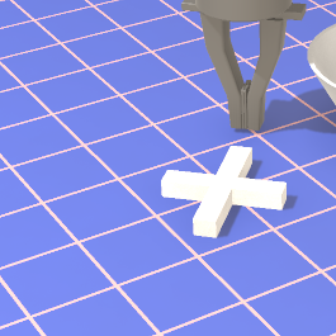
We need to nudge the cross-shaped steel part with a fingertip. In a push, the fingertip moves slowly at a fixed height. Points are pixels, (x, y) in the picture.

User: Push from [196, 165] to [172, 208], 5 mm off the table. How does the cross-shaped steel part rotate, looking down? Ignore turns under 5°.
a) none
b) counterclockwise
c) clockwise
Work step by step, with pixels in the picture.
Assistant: In the picture, it goes mostly down.
The center of mass is at [224, 189].
The push's line passes left of the center of mass.
Pushing down, left of the center of mass, turns it counterclockwise.
Answer: b
